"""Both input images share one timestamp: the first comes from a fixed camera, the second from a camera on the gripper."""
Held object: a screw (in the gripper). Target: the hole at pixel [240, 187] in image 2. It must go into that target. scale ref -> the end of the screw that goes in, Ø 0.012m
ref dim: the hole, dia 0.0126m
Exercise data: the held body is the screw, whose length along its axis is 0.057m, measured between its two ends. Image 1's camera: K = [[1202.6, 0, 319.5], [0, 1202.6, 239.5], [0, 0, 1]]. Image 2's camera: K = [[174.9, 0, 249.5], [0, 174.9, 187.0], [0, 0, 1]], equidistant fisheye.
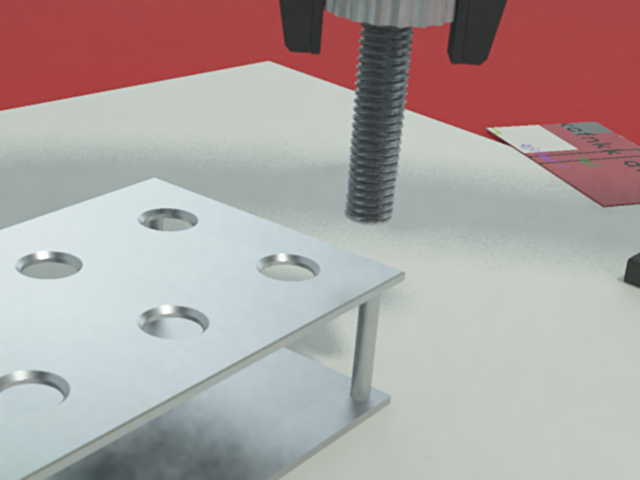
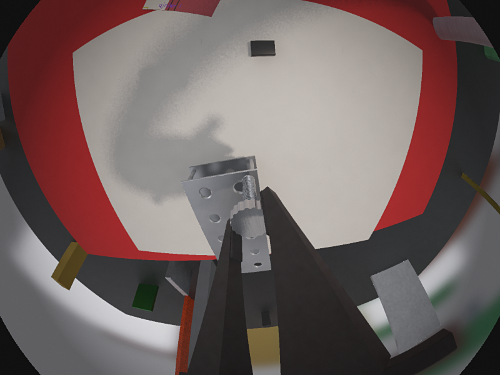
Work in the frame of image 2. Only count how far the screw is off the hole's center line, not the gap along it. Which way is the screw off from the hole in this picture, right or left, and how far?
Right, 8.5 mm
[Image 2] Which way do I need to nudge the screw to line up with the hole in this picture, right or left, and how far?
Left, 8.5 mm
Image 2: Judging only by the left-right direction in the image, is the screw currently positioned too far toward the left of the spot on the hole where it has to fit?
No
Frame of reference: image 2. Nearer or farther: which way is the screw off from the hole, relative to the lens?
Nearer
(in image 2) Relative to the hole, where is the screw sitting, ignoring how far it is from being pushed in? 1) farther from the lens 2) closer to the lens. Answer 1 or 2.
2
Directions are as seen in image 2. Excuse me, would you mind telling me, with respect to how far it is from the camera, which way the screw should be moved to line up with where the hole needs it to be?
Farther from the camera
